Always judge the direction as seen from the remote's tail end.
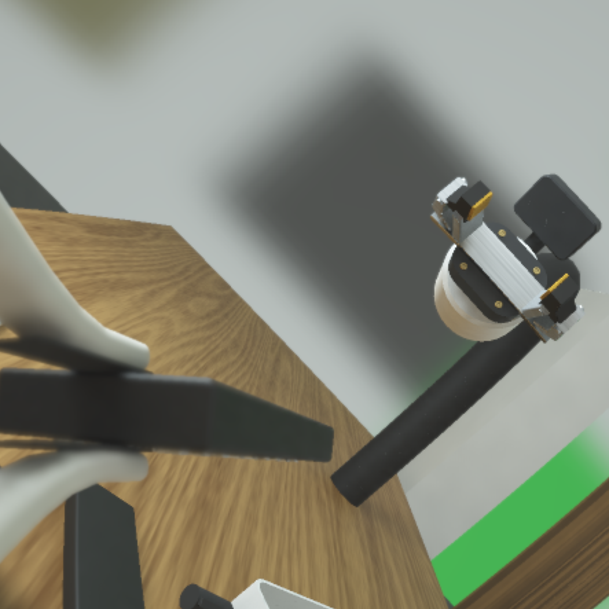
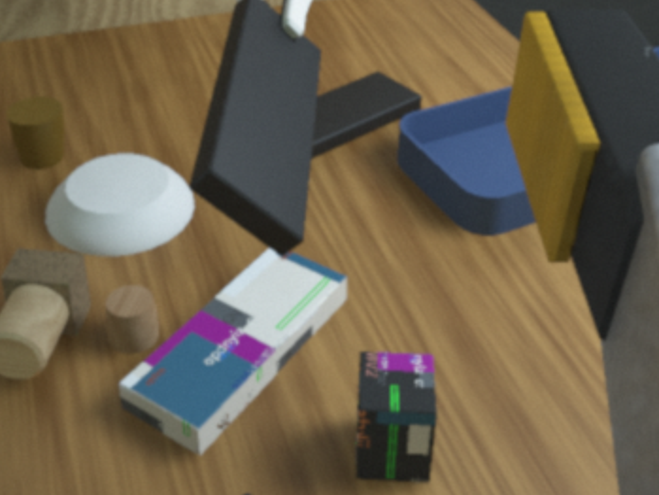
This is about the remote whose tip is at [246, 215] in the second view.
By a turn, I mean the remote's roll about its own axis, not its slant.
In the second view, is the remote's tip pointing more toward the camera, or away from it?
toward

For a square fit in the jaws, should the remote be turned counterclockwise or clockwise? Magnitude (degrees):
counterclockwise, 5.6°
